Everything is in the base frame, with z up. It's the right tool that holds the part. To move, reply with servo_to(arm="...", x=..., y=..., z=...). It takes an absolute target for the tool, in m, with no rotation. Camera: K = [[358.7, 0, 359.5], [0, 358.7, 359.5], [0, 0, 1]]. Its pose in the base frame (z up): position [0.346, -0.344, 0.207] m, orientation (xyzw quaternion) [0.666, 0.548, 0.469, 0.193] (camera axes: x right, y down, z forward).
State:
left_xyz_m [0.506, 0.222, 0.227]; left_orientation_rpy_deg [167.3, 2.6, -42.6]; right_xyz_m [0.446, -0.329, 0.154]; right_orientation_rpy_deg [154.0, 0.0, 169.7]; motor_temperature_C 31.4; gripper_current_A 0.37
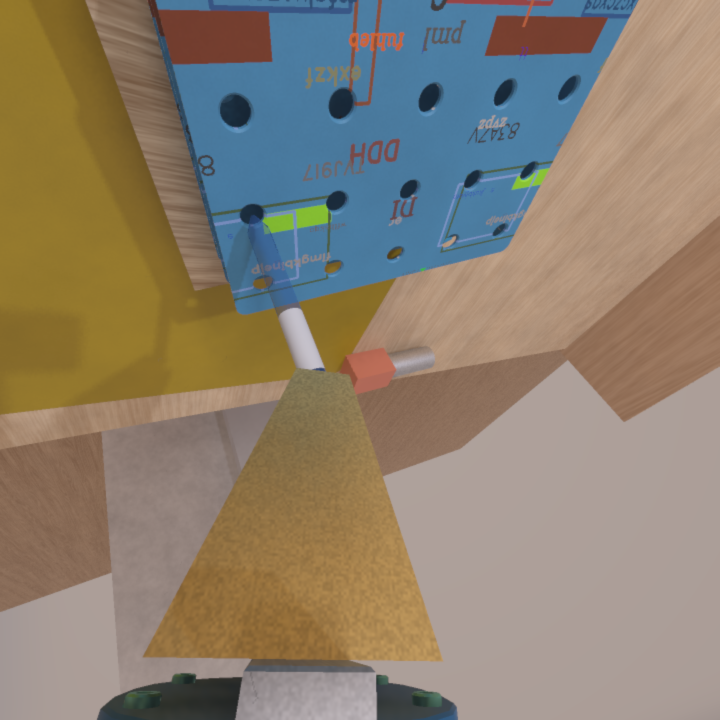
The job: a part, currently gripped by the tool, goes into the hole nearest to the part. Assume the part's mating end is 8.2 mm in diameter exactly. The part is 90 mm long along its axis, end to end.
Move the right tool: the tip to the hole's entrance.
servo_to(arm="right", x=0.447, y=-0.329, z=0.153)

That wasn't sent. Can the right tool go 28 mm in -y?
servo_to(arm="right", x=0.446, y=-0.357, z=0.154)
